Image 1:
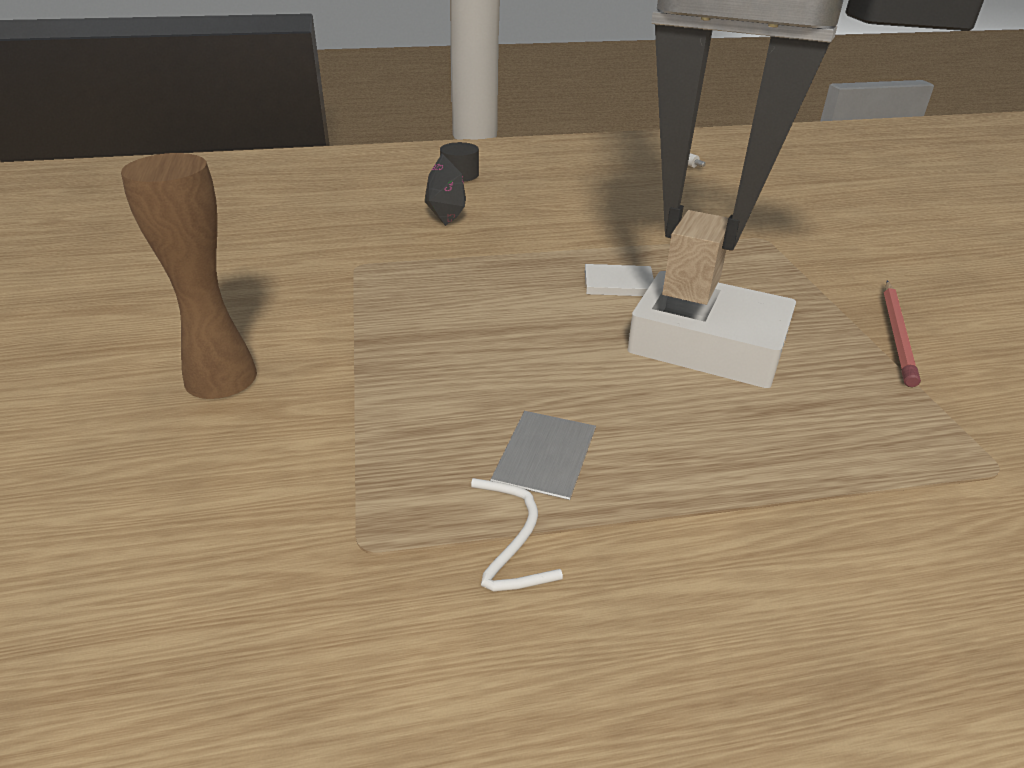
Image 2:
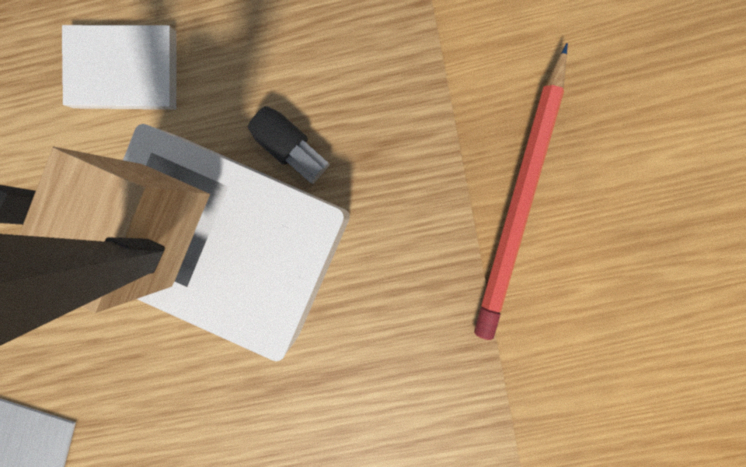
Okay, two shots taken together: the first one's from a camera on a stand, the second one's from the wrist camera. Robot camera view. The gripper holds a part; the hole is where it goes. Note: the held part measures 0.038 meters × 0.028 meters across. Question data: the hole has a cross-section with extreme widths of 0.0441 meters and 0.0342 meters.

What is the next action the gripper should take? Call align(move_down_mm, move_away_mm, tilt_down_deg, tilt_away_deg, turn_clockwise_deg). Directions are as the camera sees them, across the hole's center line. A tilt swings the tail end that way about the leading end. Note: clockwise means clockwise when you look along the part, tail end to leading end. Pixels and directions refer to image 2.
align(-1.9, 1.1, 0, 0, 0)
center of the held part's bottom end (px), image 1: [691, 286]
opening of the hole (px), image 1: [687, 299]
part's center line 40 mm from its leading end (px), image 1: [702, 228]
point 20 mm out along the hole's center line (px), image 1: [692, 271]
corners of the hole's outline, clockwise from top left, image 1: [670, 278], [720, 290], [705, 321], [651, 309]
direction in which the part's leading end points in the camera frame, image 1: [-0.02, 0.81, 0.59]
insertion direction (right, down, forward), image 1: [-0.02, 0.81, 0.59]
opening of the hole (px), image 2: [169, 220]
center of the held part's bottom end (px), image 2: [157, 225]
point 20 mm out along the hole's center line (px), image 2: [139, 221]
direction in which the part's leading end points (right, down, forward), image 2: [0.04, -0.05, 1.00]
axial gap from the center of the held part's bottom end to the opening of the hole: 10.5 mm
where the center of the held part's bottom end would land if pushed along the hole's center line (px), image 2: [172, 224]
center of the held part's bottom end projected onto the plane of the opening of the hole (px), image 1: [689, 300]
